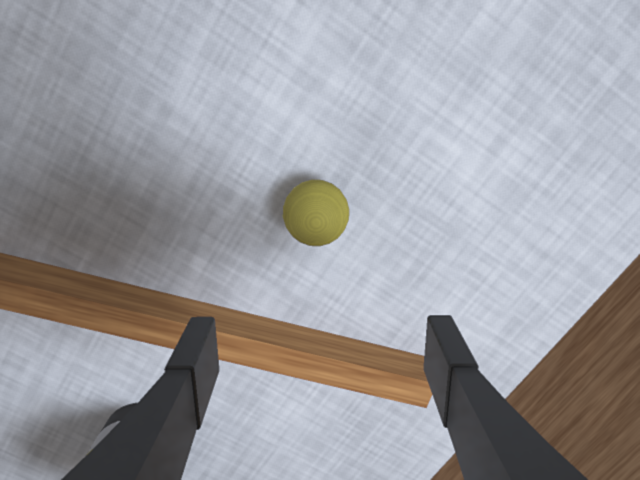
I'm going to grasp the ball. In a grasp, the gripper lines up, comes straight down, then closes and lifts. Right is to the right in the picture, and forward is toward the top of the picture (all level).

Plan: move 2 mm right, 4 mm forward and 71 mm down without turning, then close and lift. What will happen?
The fingers miss it, and close on air.

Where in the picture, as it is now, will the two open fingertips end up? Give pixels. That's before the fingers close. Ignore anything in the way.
(251, 253) and (396, 252)

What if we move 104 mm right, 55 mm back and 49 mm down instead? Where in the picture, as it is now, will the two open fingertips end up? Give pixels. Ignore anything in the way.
(479, 391) and (623, 390)

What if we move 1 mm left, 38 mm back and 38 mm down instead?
(241, 375) and (397, 374)
